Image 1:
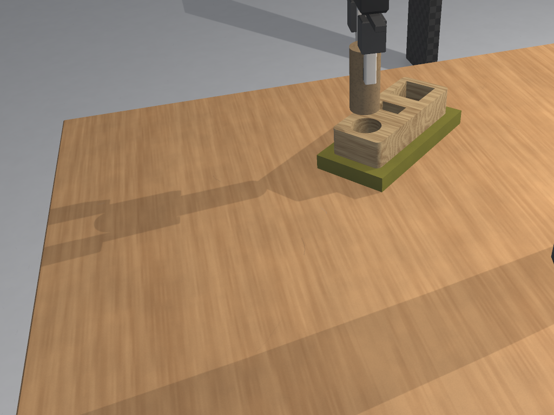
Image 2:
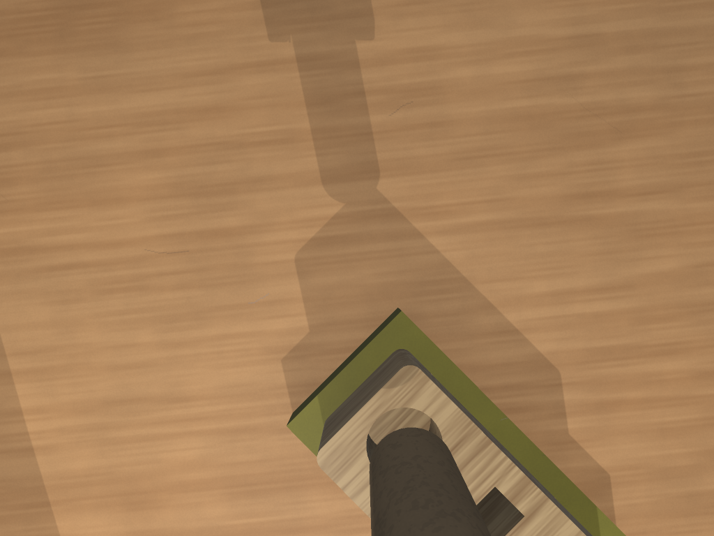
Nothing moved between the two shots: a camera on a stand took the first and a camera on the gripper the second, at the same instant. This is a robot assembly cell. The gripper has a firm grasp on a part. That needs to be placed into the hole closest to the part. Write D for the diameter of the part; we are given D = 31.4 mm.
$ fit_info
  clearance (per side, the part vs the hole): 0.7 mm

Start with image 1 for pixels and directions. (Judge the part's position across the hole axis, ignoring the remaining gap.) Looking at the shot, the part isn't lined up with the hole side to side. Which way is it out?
Left

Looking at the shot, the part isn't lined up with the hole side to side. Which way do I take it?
Right

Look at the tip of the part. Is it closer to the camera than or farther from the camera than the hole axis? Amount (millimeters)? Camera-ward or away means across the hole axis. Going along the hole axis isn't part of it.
Closer, 0.3 mm

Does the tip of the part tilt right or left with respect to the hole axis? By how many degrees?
0°

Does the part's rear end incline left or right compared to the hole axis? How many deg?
0°
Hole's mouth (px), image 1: [366, 125]
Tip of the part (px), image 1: [364, 107]
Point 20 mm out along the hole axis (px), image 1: [366, 108]
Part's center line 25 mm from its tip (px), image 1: [364, 86]
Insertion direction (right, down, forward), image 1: [0.08, 0.80, 0.59]
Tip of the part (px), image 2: [411, 470]
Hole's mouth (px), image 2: [404, 446]
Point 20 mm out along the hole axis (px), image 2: [411, 472]
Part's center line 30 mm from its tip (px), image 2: [426, 530]
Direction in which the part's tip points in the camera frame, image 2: [0.02, 0.01, 1.00]
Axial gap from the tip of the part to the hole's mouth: 21.2 mm
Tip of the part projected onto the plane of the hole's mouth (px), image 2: [404, 442]
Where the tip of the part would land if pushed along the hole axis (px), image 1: [364, 125]

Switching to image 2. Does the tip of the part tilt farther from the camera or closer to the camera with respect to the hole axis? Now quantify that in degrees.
0°

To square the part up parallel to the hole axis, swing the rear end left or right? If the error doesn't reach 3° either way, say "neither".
neither
